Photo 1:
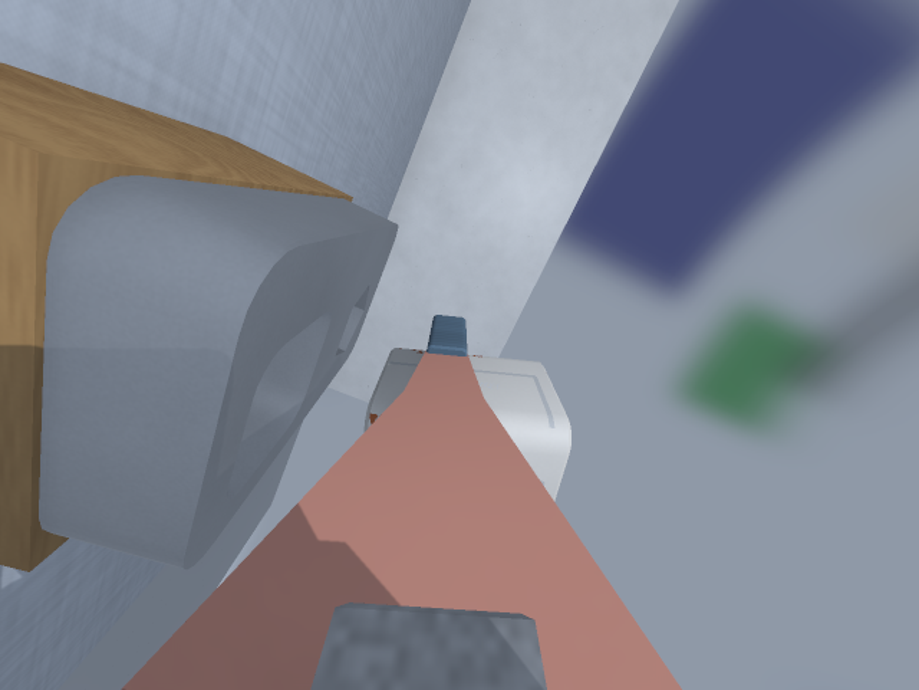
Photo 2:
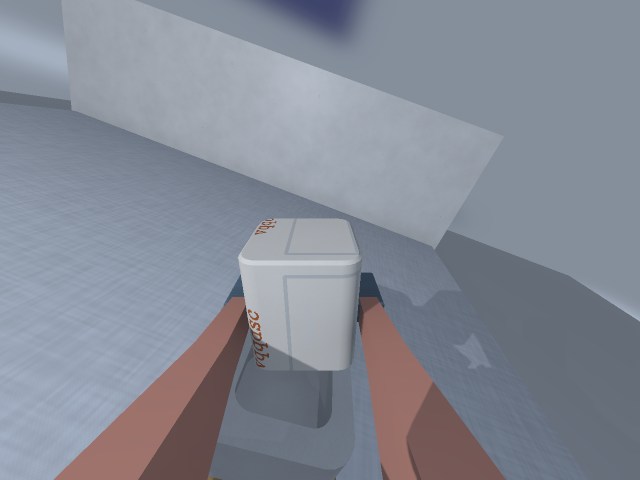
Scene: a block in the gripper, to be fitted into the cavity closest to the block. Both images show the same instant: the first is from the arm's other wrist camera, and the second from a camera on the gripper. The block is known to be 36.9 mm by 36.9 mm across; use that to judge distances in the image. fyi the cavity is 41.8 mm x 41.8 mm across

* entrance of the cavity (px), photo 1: (286, 395)
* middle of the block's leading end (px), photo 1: (380, 429)
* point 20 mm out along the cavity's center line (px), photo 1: (360, 422)
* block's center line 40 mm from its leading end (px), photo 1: (525, 441)
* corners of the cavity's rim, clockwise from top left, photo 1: (263, 360), (337, 303), (299, 413), (219, 517)
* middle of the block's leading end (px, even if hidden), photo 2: (306, 332)
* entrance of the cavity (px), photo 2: (290, 370)
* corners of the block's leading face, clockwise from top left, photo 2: (272, 304), (343, 304), (352, 369), (254, 369)
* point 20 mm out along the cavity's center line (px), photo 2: (302, 341)
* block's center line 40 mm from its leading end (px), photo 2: (303, 247)
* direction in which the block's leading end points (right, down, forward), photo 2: [0.00, 0.91, 0.42]
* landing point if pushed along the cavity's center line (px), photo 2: (289, 370)
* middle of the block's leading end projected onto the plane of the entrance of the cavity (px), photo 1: (286, 394)

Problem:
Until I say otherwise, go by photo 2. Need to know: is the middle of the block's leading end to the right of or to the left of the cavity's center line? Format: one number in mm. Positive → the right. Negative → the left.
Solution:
-0.1

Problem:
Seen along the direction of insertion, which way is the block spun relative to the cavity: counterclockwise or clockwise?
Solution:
It's spun counterclockwise.

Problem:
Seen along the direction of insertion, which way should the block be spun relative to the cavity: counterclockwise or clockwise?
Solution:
It should be spun clockwise.

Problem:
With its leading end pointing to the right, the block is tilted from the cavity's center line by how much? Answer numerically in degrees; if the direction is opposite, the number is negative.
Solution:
18.2

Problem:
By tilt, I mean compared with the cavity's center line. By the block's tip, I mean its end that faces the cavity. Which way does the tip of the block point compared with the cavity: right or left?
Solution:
Right

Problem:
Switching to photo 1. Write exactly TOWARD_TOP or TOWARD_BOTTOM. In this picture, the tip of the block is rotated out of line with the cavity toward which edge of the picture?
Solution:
TOWARD_BOTTOM
